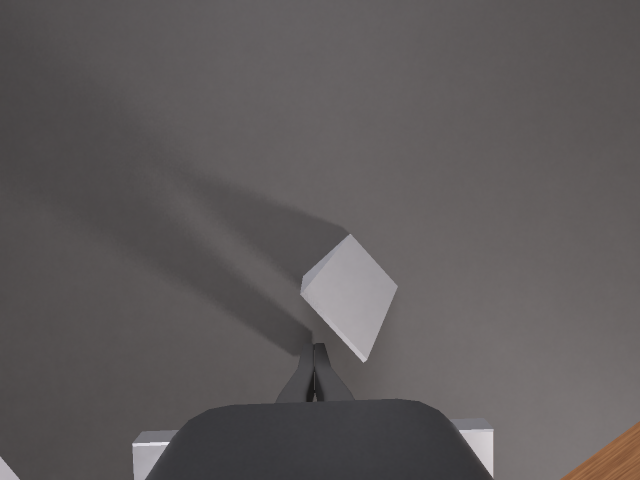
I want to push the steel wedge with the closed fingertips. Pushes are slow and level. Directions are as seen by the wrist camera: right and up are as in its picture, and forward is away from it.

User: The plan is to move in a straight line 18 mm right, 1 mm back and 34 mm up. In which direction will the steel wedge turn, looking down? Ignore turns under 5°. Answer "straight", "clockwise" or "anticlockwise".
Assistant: anticlockwise

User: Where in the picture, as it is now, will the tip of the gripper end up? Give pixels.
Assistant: [347, 293]
